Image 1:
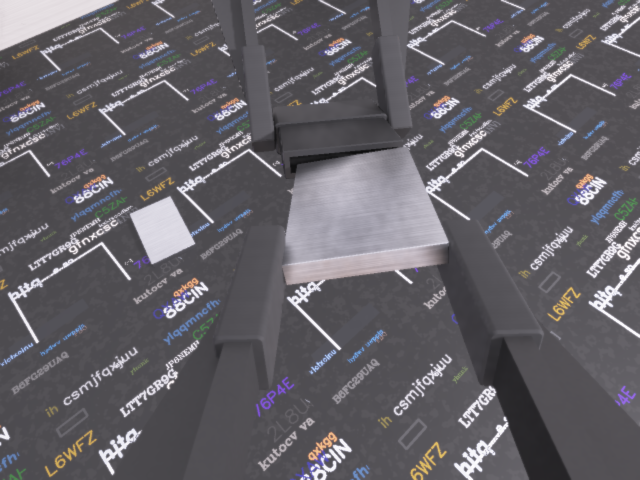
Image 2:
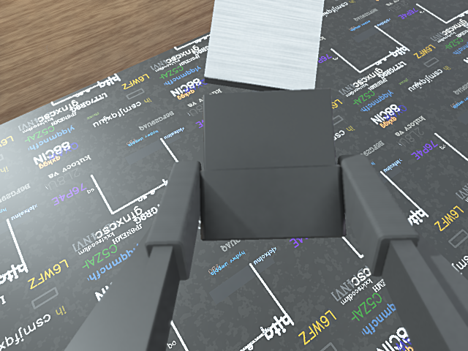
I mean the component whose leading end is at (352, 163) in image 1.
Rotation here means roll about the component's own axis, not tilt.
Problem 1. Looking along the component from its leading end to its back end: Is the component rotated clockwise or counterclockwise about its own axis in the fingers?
Clockwise
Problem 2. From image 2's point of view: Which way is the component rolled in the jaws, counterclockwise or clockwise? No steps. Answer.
Clockwise
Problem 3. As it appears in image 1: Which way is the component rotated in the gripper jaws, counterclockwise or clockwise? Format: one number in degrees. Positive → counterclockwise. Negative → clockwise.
7.6
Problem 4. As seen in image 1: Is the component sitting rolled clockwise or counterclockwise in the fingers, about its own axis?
Counterclockwise
